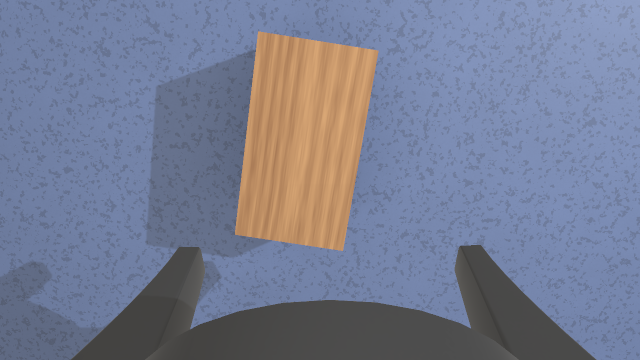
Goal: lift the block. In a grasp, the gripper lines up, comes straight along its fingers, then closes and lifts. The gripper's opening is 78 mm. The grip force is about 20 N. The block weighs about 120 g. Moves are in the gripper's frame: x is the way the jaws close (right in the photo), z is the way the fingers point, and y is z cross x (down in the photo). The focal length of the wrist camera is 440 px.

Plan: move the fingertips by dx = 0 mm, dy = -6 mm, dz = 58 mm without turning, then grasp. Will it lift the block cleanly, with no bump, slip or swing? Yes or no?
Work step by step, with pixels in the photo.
Open fingertips: (233, 148) and (424, 146)
Their height above the table: 46 mm
Way in: clear.
The fingers overlap it by 11 mm from their tips.
Width at the pads: 46 mm
Once gripped, the pads press on it about 5° from head-on.
Weight: about 120 g
Center of mass: (306, 137)
The pads can hold that.
Answer: Yes
